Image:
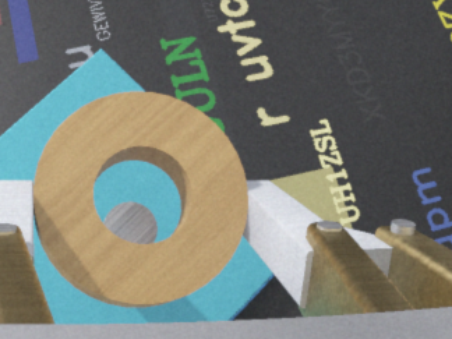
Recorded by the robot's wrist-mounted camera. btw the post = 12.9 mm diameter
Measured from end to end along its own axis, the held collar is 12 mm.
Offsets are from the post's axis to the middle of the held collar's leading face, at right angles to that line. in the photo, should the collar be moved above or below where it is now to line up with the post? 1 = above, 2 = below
2

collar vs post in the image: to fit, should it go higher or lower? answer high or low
low

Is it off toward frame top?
Yes
